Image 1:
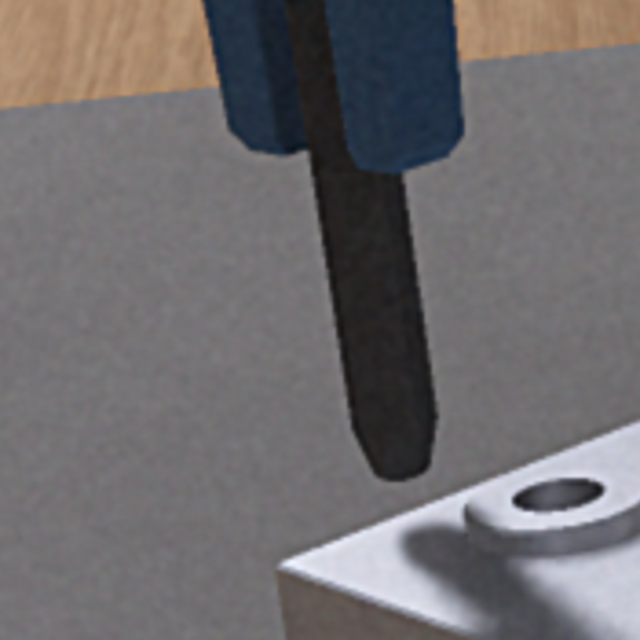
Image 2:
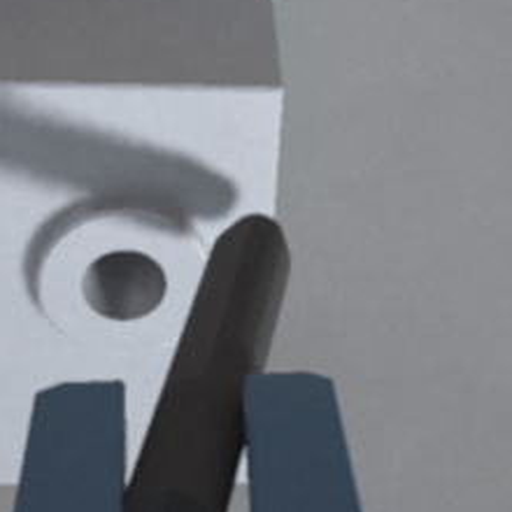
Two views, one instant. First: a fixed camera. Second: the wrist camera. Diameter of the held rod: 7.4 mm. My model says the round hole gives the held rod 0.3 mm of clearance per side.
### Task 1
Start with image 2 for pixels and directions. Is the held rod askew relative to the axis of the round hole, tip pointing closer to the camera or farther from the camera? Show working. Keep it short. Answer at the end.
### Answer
Tip at (257, 239)
30 mm back along its center line: (202, 418)
If it were straight, that would be at (275, 469)
The difference has a component of 47.5 px closer to the camera
At about 10.48 px/mm, that's 47.5 / 10.48 = 4.5 mm
Its rear end leans asin(4.5 / 30) = 9° that way, so its tip points farther from the camera
Final answer: farther
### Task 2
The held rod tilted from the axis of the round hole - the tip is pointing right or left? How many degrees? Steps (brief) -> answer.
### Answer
Tip at (257, 239)
30 mm back along its center line: (202, 418)
If it were straight, that would be at (275, 469)
The difference has a component of 72.6 px left
At about 13.05 px/mm, that's 72.6 / 13.05 = 5.6 mm
Its rear end leans asin(5.6 / 30) = 11° that way, so its tip points right
Final answer: right, 11°
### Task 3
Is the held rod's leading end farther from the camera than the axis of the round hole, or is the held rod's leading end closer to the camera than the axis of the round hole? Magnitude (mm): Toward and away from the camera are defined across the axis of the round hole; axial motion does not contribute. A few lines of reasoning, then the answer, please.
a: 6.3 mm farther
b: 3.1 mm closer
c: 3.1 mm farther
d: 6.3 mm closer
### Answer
Image 2: tip at (257, 239), round hole at (124, 285)
Image 1: tip at (401, 464), round hole at (558, 495)
Let g be the gap along the axis, d the offset away from image 2's camera, and s the offset to the right in image 2
s ≈ 12.4 mm
In image 2 it looks -4.1 mm out along the axis: 0.59 g + 0.8 d - 0.05 s = -4.1
In image 1 it looks 4.3 mm out along the axis: 0.94 g + 0.22 d + 0.26 s = 4.3
Solving: g = 2.6 mm, d = -6.3 mm
Final answer: d
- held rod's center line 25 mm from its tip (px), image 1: (362, 208)
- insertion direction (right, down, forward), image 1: [0.12, 0.96, 0.25]
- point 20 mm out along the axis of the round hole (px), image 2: (120, 432)
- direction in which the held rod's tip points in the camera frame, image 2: [0.10, -0.21, 0.97]
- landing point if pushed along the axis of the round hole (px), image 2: (255, 221)
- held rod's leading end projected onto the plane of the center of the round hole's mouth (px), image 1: (405, 494)
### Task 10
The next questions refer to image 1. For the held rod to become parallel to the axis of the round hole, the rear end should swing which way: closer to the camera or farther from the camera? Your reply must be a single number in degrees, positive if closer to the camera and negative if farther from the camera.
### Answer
-14
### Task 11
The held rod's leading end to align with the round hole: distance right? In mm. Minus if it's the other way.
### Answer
12.8
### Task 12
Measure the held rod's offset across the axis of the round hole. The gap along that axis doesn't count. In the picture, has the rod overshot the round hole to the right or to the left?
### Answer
It has overshot to the left.
